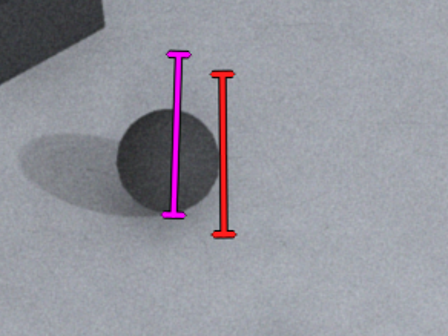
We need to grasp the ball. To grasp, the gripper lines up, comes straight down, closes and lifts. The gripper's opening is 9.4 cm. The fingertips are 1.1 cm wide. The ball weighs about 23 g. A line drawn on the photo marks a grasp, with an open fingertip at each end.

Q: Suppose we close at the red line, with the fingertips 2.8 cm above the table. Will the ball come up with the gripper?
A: No
